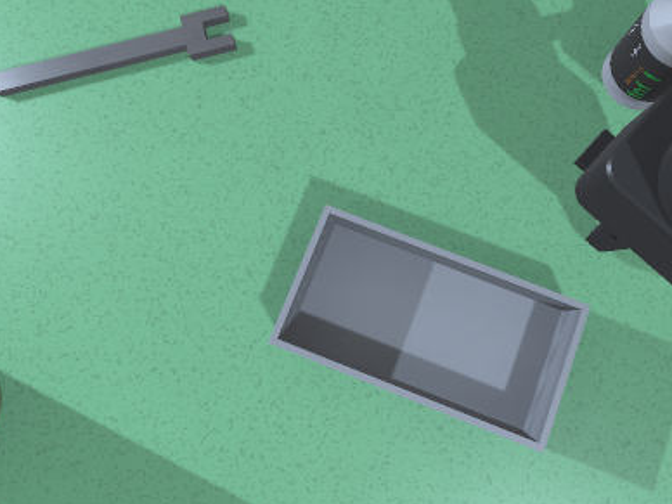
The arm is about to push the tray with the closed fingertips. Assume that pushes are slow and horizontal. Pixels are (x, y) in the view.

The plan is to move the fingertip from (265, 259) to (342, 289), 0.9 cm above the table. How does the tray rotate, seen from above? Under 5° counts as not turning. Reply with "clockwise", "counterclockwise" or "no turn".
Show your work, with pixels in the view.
In the view, it goes mostly right.
The center of mass is at (427, 323).
The push's line passes through the center of mass.
Pushing right, through the center of mass, slides it with almost no turn.
Answer: no turn
